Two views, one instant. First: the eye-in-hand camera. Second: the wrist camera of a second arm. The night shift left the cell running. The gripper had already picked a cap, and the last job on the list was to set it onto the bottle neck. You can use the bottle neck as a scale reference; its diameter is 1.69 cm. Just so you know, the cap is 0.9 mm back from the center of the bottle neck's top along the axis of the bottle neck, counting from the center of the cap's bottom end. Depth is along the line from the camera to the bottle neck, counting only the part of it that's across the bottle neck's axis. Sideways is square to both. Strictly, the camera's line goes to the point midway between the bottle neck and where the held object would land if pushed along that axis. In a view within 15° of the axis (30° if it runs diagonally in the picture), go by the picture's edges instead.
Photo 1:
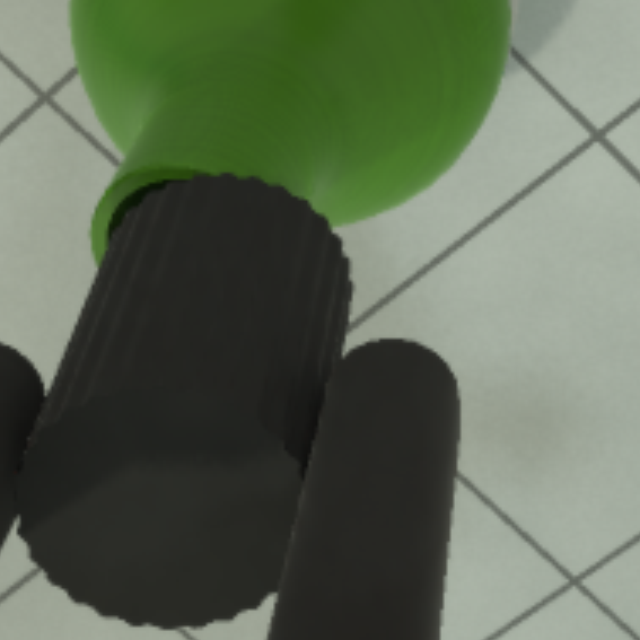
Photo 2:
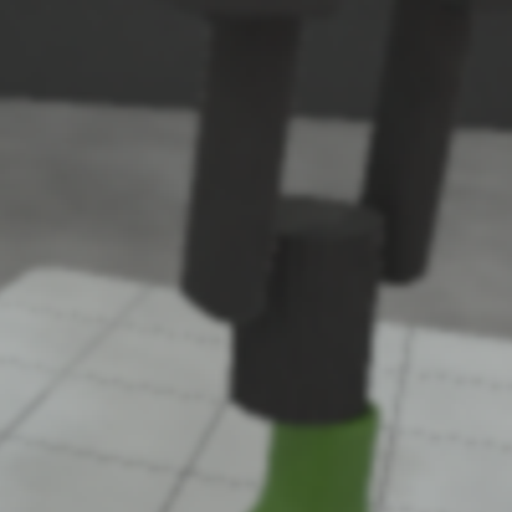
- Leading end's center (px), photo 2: x=298, y=395
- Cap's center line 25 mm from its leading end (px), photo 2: x=308, y=240
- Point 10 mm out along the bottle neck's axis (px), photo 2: x=336, y=342
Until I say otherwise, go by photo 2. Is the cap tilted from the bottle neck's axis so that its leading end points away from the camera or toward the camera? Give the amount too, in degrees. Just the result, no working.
Away, 3 deg
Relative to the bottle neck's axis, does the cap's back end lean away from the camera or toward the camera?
Toward
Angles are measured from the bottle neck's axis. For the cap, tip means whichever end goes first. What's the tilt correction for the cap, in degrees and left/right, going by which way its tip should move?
3° left
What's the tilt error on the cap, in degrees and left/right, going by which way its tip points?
3° right
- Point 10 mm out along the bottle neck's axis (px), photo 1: x=152, y=317
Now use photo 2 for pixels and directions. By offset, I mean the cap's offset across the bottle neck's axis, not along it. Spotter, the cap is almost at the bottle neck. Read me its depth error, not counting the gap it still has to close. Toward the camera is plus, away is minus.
+0.8 mm
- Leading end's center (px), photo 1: x=228, y=281
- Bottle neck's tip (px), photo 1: x=184, y=248
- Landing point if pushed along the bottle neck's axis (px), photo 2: x=297, y=401
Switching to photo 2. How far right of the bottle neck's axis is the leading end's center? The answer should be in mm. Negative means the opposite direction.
-4.6
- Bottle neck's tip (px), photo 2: x=328, y=403
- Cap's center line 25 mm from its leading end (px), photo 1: x=173, y=475
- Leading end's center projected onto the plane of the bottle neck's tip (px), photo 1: x=231, y=275
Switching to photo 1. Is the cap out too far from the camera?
Yes
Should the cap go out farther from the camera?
No
